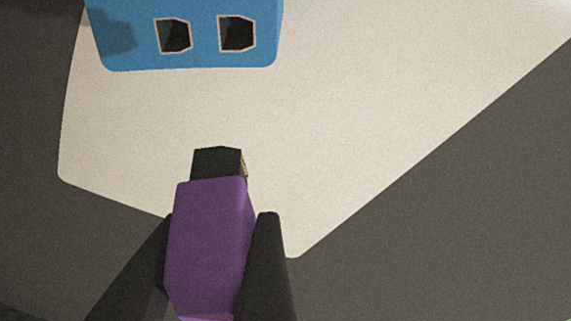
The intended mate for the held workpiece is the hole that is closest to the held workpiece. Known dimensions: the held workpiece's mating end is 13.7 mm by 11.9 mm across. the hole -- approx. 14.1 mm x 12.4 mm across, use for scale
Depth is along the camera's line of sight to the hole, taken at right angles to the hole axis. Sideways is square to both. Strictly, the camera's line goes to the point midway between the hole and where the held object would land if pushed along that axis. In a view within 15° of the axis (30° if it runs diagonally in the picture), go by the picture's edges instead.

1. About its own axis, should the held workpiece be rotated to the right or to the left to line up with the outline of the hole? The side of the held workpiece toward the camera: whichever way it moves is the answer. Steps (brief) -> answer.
Across its tip, its midline runs from (201, 166) to (244, 161)
Matched to the hole, that would run from (201, 164) to (245, 162)
So it's rolled about 6° to the left
So: right
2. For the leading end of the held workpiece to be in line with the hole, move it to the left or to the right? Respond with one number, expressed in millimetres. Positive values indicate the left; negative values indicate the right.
6.0
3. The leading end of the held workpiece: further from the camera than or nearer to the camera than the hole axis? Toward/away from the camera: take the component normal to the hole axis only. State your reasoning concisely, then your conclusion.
Tip at (222, 163), hole at (236, 33)
Gap along the axis ≈ 57.7 mm
Pushed straight in, it lands at (248, 49)
Its miss has a component of 12.3 px further from the camera
Scale that way ≈ 2.32 px/mm
Offset = 12.3 / 2.32 = 5.3 mm
So: further
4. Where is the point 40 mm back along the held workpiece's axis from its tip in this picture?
(213, 309)
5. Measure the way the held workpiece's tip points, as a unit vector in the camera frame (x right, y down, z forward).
[-0.13, -0.79, 0.60]
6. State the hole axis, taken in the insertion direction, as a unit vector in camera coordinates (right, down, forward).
[-0.06, -0.80, 0.60]
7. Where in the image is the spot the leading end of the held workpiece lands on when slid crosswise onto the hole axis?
(203, 145)
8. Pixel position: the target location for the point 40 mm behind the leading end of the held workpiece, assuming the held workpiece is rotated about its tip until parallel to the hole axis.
(200, 309)
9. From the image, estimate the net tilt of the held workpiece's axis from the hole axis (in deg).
4 deg
